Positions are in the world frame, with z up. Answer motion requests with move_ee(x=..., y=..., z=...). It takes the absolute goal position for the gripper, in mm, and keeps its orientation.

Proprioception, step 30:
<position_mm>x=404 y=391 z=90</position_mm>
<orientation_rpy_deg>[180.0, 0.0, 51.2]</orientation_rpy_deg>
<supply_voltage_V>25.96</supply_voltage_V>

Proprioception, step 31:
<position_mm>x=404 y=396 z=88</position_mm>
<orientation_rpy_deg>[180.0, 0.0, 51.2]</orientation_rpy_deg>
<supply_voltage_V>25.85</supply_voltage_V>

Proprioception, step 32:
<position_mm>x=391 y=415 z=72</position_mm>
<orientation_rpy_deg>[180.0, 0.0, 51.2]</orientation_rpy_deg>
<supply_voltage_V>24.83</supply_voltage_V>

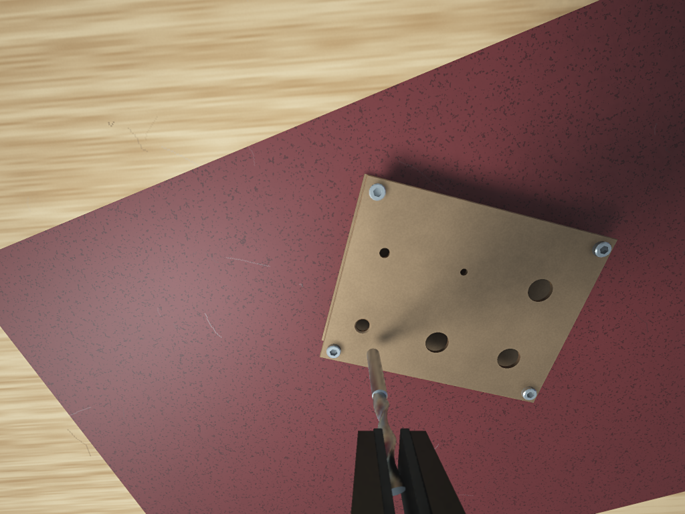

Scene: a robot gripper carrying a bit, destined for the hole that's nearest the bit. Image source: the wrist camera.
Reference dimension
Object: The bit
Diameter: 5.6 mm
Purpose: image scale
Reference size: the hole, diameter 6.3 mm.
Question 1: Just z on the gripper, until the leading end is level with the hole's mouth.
move_ee(x=391, y=415, z=65)
